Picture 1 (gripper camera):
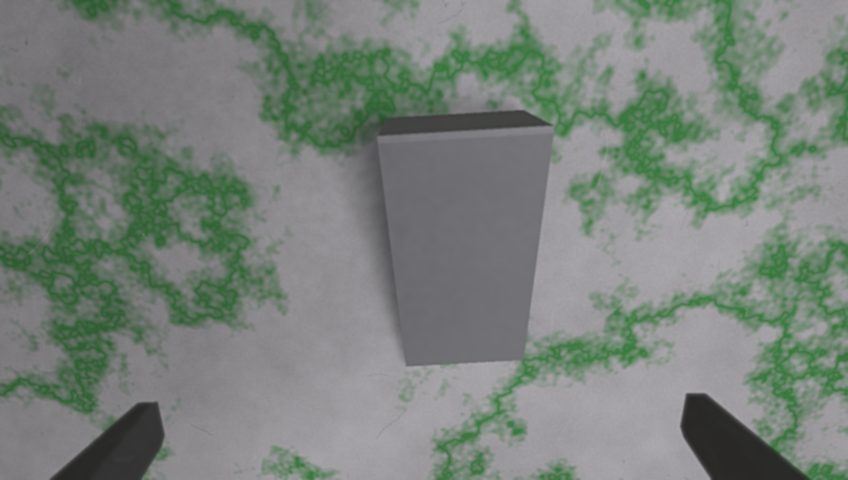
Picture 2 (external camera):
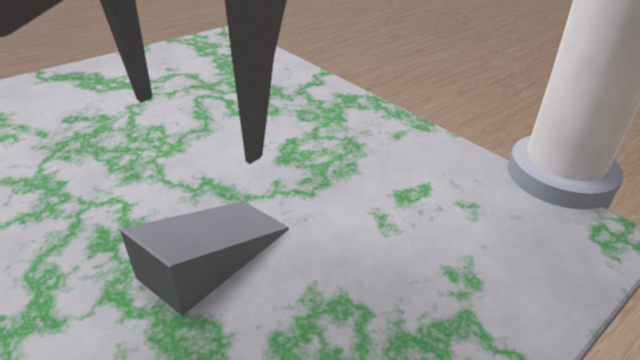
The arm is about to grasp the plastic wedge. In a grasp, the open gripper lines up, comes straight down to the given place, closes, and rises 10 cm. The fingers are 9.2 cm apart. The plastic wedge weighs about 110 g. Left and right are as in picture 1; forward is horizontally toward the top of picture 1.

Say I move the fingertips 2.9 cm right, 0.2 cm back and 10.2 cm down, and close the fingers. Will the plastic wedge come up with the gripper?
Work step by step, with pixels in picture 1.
Open fingertips: [373, 238] and [627, 234]
Their height above the table: 1.3 cm
Way in: clear.
The fingers overlap it by 1.7 cm from their tips.
Width at the pads: 4.9 cm
Once gripped, the pads press on it head-on.
Weight: about 110 g
Center of mass: [461, 222], 0.6 cm horizontally from the middle of where it's gripped
The pads can hold that.
Answer: Yes
